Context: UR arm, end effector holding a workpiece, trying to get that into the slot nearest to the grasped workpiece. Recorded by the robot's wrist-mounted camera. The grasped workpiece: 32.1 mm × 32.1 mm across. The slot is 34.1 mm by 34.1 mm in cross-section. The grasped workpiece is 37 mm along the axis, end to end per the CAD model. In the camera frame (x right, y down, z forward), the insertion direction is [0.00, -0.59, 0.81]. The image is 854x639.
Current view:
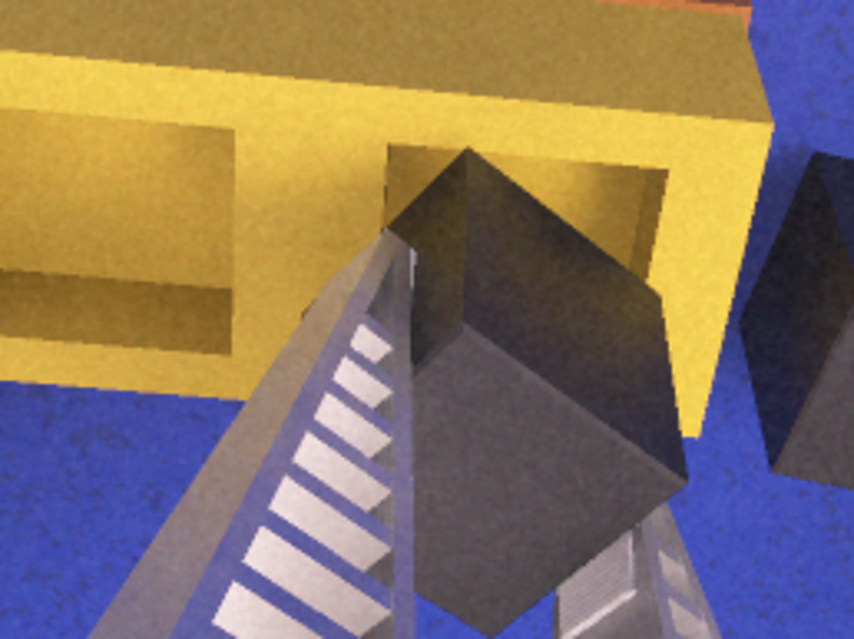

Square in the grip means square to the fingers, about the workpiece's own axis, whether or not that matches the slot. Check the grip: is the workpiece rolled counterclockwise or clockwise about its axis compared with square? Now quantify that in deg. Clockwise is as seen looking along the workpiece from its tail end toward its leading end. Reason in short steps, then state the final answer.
Across its leading end, its midline runs from (385, 232) to (569, 365)
Square in the fingers, that would run from (389, 228) to (565, 368)
So it's rolled about 3° counterclockwise
Answer: counterclockwise, 3°

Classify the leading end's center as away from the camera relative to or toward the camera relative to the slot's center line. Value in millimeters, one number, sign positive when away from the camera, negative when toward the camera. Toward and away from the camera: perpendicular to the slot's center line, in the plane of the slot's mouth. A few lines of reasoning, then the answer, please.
Leading end at (480, 300), slot at (513, 272)
Gap along the axis ≈ 2.1 mm
Pushed straight in, it lands at (480, 291)
Its miss has a component of 18.1 px away from the camera
Scale that way ≈ 6.5 px/mm
Offset = 18.1 / 6.5 = 2.8 mm
Answer: 2.8

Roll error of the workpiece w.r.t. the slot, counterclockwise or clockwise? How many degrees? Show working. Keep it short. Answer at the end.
Across its leading end, its midline runs from (385, 232) to (569, 365)
Matched to the slot, that would run from (358, 289) to (601, 311)
So it's rolled about 35° clockwise
Answer: clockwise, 35°
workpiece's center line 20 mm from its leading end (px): (479, 398)
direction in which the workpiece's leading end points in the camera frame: [0.00, -0.58, 0.81]
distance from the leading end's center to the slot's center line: 5.0 mm
